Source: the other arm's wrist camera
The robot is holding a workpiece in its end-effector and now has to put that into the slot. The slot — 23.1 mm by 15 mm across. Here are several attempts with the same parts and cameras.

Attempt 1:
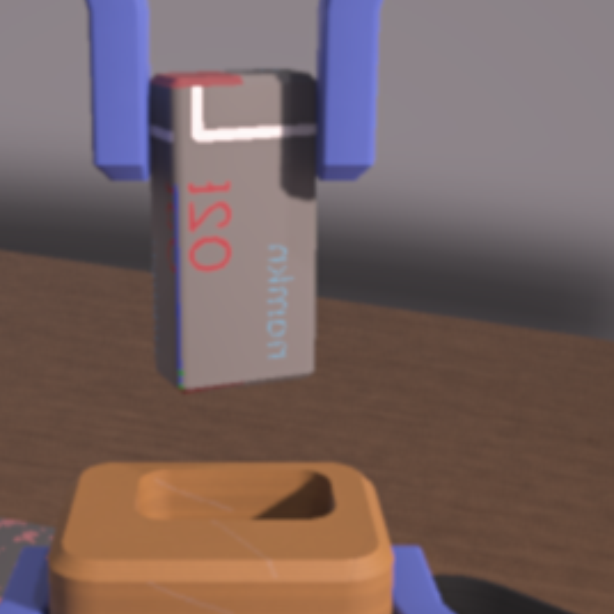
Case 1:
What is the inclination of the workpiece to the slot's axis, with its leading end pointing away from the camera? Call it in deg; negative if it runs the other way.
0

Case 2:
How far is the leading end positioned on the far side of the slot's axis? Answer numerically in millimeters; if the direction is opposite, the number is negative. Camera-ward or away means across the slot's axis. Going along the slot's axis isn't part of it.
7

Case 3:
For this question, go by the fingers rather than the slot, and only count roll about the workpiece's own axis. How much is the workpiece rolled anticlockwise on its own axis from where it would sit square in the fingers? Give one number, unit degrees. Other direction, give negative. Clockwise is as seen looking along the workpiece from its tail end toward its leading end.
21

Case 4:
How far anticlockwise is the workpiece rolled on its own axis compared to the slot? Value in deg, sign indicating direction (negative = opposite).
21

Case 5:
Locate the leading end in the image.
[234, 376]

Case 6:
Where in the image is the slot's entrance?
[235, 493]

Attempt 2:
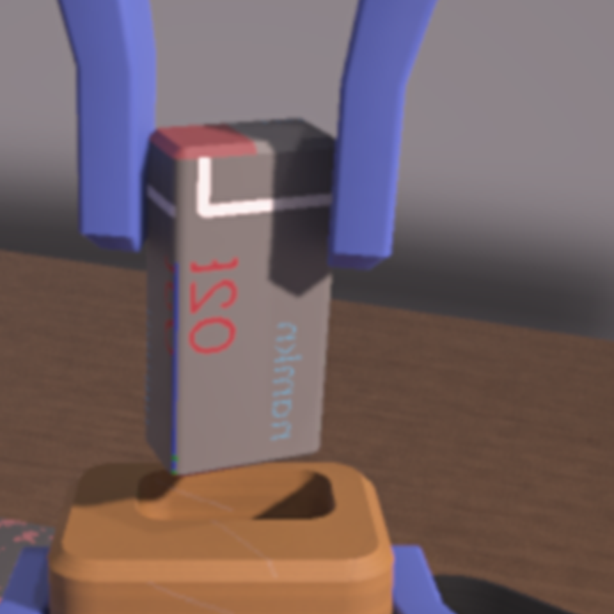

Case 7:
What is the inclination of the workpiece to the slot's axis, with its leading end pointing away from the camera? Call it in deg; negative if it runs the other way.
7

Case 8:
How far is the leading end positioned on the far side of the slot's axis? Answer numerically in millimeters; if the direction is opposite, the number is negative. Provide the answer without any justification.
-7

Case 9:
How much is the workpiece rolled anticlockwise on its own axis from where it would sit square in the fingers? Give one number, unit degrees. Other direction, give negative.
30

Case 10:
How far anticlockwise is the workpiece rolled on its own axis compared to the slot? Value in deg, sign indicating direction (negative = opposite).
22

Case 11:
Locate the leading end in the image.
[232, 450]

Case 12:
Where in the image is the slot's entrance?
[235, 493]

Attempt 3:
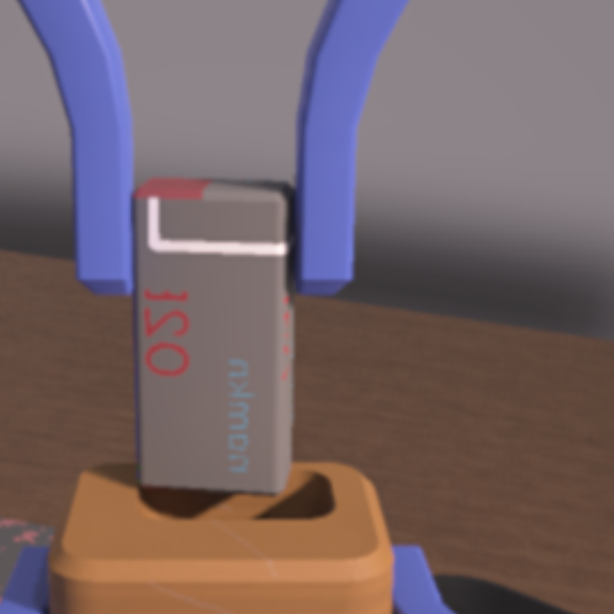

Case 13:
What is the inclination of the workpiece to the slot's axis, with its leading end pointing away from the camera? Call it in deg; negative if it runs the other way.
0

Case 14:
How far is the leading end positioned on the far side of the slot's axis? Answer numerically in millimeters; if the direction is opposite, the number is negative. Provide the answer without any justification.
4

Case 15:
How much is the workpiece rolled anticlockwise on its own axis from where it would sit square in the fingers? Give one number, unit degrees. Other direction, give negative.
-9

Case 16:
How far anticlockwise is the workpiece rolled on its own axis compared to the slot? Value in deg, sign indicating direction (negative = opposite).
-9

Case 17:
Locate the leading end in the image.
[214, 480]

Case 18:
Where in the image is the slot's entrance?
[235, 493]

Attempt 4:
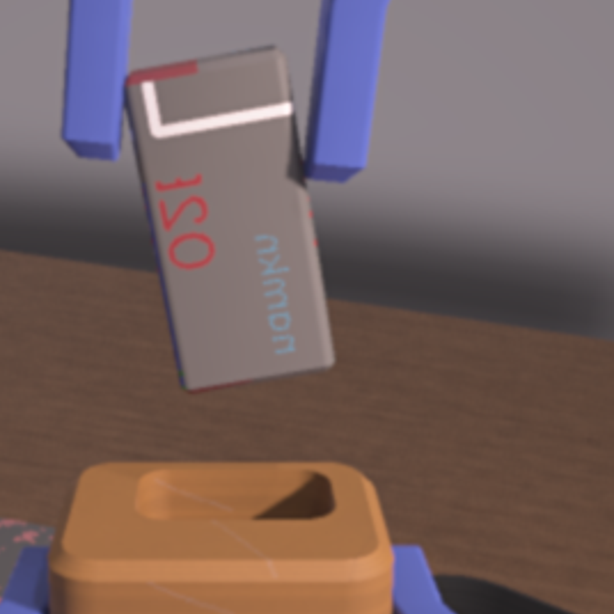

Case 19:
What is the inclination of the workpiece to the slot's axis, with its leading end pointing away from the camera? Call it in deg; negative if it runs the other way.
0

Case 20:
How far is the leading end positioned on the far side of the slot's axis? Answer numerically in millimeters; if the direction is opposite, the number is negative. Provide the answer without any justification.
2

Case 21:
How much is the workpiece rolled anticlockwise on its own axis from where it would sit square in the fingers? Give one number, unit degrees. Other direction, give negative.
0

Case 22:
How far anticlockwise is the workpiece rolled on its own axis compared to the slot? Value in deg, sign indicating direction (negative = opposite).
1

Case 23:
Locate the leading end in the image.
[257, 372]

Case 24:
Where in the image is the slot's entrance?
[235, 493]

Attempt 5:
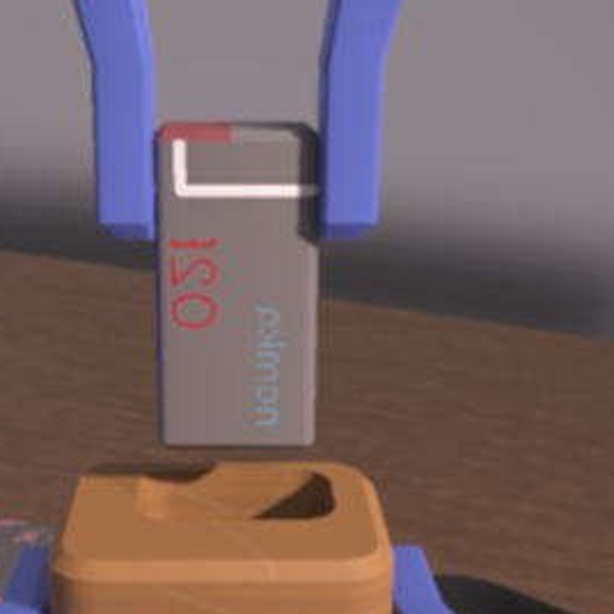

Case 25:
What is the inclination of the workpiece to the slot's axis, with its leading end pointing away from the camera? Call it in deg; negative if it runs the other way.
0

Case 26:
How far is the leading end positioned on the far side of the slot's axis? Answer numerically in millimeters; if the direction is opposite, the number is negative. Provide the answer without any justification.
0

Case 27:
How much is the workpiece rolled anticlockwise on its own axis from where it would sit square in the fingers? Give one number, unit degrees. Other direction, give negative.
0

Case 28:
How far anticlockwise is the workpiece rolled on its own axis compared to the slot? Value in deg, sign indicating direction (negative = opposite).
0

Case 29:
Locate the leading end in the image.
[235, 437]

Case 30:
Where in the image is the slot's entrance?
[235, 493]

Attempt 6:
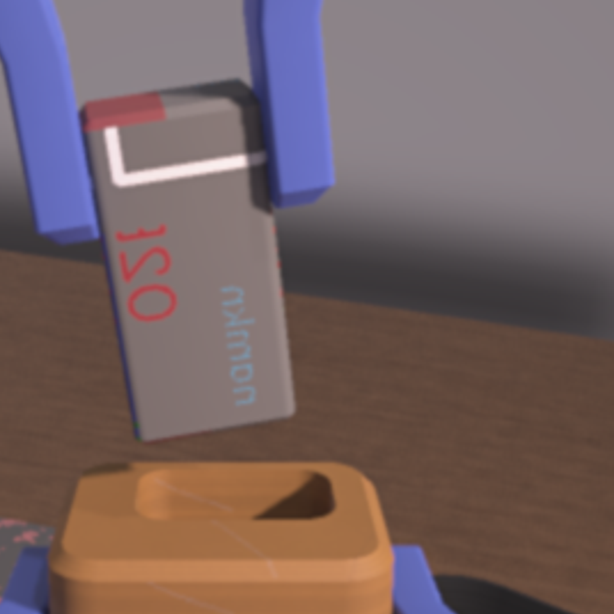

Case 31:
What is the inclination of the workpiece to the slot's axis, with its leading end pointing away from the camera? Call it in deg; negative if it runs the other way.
8

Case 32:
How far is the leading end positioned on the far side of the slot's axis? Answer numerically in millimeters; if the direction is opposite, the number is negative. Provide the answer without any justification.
-6

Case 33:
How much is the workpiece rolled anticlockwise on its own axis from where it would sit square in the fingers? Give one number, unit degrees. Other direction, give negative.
0

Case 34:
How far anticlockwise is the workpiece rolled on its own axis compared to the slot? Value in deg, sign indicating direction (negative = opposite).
7

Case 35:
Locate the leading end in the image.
[211, 416]

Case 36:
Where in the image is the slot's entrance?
[235, 493]

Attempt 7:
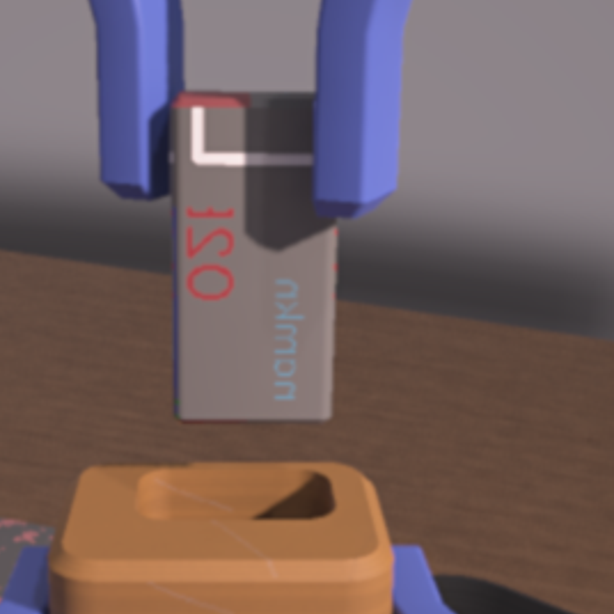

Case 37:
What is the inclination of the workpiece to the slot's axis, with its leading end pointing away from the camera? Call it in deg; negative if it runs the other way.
0

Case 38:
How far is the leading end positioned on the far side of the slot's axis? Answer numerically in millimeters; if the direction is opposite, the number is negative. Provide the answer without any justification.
-1

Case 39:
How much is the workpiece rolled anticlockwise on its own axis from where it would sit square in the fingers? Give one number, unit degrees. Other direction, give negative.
26

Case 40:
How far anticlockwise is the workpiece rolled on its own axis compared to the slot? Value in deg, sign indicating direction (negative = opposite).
0

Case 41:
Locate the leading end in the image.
[251, 412]

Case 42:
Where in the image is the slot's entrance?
[235, 493]

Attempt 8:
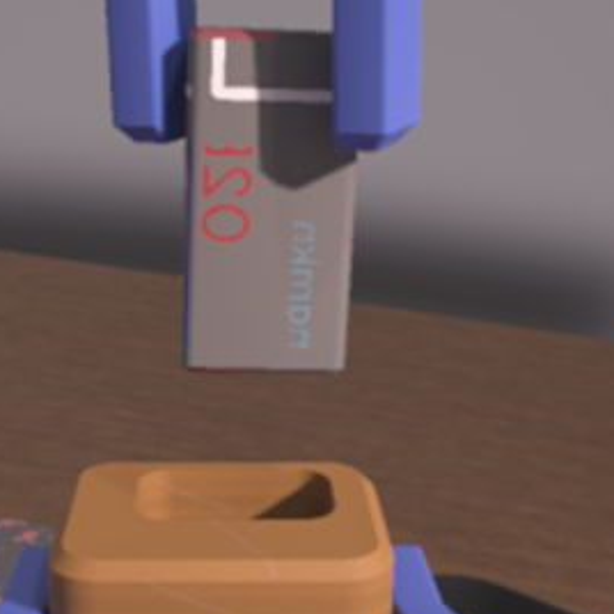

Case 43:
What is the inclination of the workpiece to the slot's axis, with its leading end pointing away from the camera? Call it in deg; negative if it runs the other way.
-1

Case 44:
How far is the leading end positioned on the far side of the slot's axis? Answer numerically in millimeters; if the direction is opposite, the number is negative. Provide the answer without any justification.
-4

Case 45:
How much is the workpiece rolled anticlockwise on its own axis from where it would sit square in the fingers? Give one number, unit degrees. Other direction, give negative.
29

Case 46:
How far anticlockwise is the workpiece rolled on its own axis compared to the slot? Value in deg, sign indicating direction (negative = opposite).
3

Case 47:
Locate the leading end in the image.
[259, 363]

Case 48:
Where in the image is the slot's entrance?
[235, 493]
